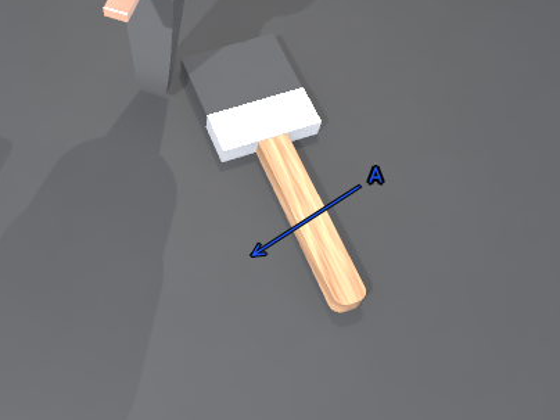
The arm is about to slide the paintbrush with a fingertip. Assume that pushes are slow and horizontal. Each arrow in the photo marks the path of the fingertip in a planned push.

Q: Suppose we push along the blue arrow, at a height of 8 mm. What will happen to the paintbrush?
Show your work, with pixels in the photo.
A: The push goes from (359, 186) to (252, 255).
In the photo, it goes mostly left.
The center of mass is at (268, 135).
The push's line passes below the center of mass.
Pushing left, below the center of mass, turns it clockwise.
Answer: It slides, and turns clockwise by about 30° (seen from above).
